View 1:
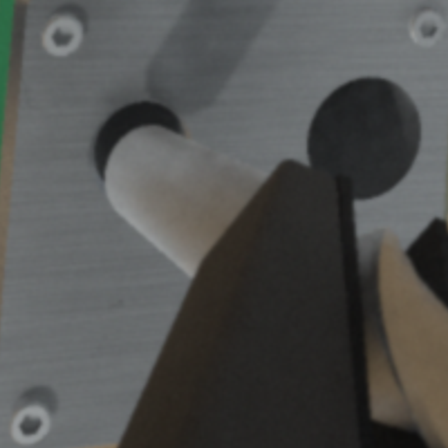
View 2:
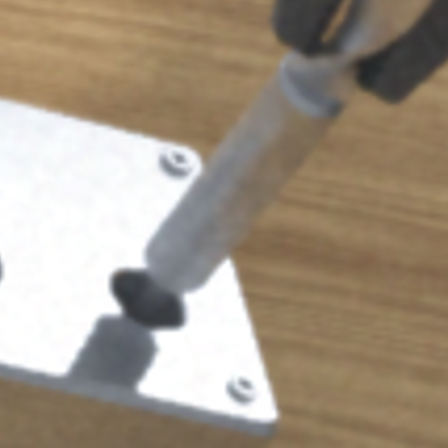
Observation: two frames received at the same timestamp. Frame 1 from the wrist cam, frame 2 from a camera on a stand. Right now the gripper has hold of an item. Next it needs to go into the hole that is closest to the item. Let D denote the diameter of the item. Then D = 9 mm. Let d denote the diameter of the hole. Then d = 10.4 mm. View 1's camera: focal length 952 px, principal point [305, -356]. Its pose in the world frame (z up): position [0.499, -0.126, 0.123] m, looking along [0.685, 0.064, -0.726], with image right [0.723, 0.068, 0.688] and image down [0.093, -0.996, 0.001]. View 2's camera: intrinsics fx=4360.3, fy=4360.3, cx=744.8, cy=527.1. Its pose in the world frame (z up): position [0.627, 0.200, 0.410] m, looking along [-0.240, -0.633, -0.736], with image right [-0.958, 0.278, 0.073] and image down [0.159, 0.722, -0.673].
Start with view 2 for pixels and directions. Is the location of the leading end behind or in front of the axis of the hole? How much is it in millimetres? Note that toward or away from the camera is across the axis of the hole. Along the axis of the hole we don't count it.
0.5 mm in front
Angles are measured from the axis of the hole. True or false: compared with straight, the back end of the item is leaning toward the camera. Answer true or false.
true
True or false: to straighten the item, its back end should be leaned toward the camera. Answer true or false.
false
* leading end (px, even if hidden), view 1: [145, 171]
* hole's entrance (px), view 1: [140, 150]
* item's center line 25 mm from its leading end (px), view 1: [216, 217]
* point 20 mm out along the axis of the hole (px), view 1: [160, 251]
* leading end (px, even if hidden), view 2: [174, 266]
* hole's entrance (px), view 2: [148, 298]
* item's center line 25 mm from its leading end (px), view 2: [255, 161]
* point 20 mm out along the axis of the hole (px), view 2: [224, 182]
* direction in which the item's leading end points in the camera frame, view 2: [-0.48, 0.44, 0.76]
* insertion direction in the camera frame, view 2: [-0.52, 0.67, 0.53]
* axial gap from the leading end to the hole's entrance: 6.4 mm
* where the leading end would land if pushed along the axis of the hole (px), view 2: [150, 302]
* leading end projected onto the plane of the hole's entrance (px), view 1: [140, 144]
